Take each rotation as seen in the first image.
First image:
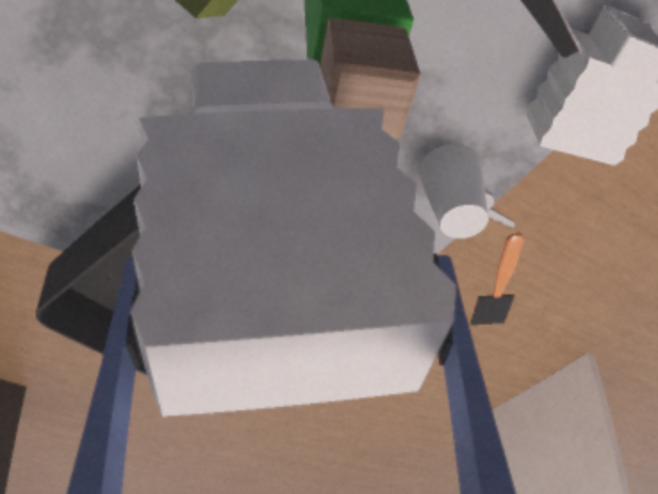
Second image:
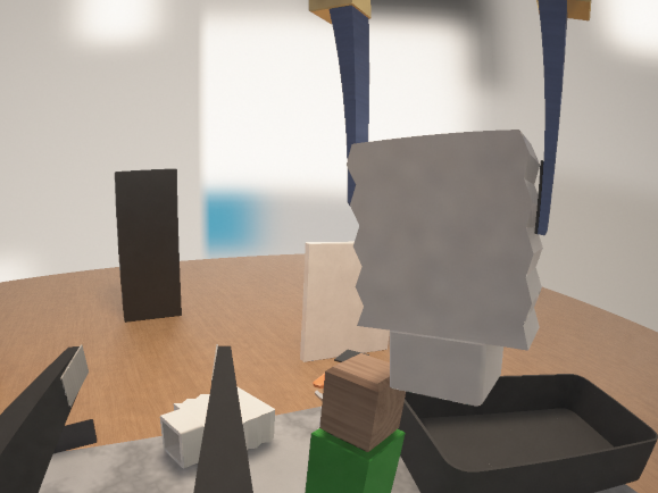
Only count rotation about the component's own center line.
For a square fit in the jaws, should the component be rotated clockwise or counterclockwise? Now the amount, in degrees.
counterclockwise, 4°
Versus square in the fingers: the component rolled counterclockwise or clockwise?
clockwise
